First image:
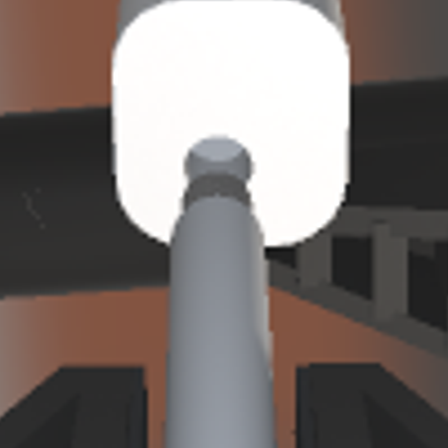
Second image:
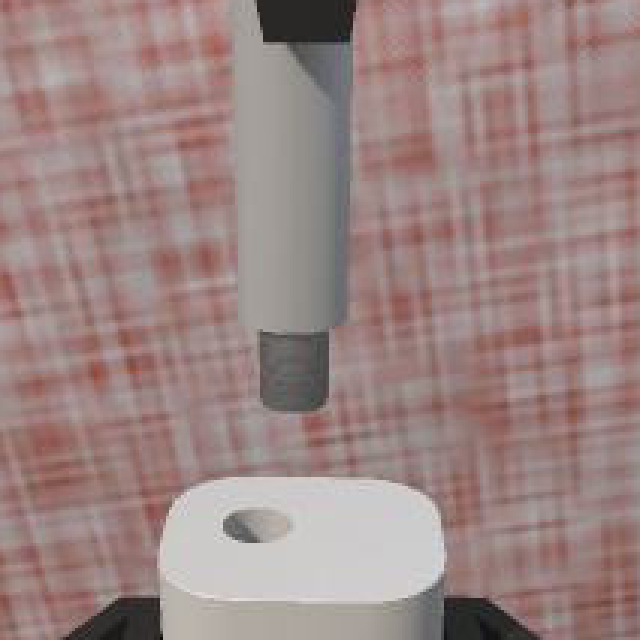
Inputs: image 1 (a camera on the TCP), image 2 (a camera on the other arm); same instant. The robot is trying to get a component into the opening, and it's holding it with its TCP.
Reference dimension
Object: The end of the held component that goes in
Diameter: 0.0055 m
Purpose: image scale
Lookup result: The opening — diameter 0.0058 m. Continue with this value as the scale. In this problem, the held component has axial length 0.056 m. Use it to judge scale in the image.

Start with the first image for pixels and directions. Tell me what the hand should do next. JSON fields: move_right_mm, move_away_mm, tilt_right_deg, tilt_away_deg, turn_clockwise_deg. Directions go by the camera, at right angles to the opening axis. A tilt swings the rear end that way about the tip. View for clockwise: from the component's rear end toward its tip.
{"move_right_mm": 0.1, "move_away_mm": 3.0, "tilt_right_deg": 0, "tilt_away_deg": 0, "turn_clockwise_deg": 0}
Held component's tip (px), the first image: [216, 201]
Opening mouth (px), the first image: [218, 167]
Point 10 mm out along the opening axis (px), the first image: [218, 225]
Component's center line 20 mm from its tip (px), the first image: [218, 343]
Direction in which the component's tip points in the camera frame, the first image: [0.01, -0.47, 0.88]
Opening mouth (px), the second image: [257, 525]
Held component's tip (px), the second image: [293, 398]
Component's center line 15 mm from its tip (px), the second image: [293, 213]
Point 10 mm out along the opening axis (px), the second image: [255, 416]
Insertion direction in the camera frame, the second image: [0.01, 0.90, 0.43]
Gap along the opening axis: 12 mm
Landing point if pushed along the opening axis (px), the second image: [294, 525]
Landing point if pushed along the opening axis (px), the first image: [216, 135]
